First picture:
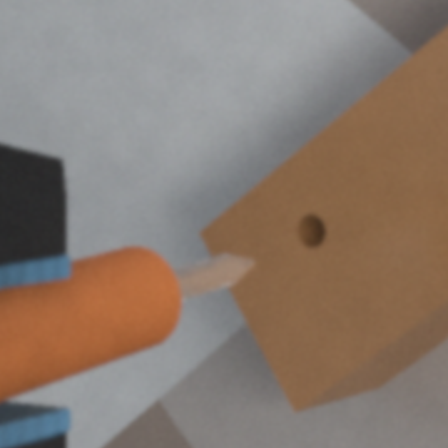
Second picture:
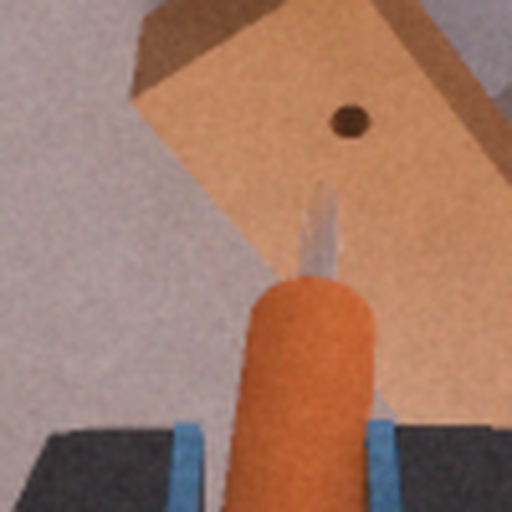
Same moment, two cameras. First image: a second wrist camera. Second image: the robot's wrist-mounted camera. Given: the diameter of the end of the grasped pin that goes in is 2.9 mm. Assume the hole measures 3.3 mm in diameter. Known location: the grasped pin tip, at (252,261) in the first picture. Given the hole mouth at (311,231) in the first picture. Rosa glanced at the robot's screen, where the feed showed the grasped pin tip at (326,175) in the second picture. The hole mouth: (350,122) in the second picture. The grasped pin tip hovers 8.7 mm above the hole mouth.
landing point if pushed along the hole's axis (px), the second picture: (323,117)
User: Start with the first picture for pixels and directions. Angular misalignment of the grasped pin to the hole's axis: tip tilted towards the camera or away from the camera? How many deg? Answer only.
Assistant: 3° away
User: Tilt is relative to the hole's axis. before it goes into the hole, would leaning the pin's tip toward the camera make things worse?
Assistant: no
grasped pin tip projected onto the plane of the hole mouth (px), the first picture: (307,253)
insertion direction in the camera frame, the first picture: [0.49, 0.00, 0.87]
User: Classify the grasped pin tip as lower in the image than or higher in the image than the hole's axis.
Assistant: lower
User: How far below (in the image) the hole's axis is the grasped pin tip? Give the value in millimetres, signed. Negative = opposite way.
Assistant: 2.1
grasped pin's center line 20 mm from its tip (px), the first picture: (117,303)
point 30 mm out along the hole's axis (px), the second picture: (368,357)
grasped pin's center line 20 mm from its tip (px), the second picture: (309,355)
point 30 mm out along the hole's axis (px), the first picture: (97,257)
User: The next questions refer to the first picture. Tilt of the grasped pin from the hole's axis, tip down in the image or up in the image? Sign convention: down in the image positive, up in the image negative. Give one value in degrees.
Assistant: -5
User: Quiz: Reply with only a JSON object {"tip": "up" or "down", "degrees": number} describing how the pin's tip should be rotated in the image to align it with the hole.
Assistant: {"tip": "down", "degrees": 5}
